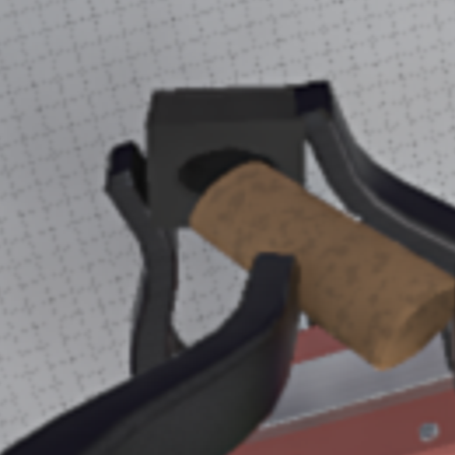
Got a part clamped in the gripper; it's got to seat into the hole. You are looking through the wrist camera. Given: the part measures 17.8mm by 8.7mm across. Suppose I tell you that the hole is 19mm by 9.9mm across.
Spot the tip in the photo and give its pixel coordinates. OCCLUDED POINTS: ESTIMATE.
(227, 196)
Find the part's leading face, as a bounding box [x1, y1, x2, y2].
[192, 165, 261, 227]
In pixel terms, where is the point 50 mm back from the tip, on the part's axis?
(399, 312)
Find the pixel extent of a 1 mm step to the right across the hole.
5.2
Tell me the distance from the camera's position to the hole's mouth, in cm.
20.5 cm
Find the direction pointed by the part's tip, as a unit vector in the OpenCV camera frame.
[-0.63, -0.35, 0.70]
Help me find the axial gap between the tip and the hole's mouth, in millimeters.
13.2 mm
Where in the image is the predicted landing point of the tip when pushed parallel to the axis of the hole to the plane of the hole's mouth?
(227, 170)
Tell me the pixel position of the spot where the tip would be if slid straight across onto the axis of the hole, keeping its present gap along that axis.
(227, 202)
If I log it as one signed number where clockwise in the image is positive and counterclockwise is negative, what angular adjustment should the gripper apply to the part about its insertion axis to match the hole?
28°
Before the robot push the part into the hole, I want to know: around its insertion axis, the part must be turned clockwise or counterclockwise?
Clockwise
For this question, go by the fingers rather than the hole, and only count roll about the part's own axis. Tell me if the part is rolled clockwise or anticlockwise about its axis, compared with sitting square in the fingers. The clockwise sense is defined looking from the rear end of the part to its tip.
Anticlockwise
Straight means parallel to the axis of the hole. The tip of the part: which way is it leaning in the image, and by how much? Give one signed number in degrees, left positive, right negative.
29°
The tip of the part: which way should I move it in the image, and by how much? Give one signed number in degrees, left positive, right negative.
-29°
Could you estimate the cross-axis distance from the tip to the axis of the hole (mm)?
1.1 mm
